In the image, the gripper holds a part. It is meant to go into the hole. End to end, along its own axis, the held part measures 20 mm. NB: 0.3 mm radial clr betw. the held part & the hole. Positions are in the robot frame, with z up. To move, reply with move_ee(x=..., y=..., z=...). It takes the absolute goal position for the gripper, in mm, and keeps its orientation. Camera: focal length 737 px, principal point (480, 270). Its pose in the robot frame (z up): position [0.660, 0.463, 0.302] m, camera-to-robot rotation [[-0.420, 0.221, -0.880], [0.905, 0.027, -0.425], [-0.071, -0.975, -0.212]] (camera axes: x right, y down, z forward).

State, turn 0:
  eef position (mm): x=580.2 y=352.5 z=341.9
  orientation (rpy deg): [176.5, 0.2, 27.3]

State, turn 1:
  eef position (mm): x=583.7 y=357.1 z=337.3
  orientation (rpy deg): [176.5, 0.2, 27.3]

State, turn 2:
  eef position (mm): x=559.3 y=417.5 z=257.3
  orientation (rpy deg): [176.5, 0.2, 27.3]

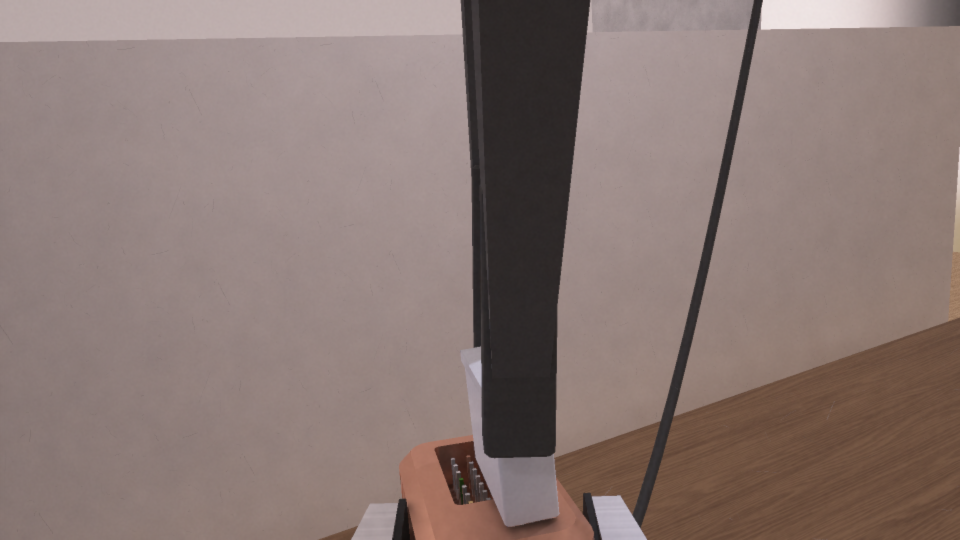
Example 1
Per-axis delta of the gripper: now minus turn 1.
x=-24.4 y=60.4 z=-80.0
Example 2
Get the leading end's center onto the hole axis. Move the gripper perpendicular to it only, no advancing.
move_ee(x=554.4, y=406.7, z=256.8)
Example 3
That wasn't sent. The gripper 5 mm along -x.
move_ee(x=554.3, y=417.5, z=257.3)
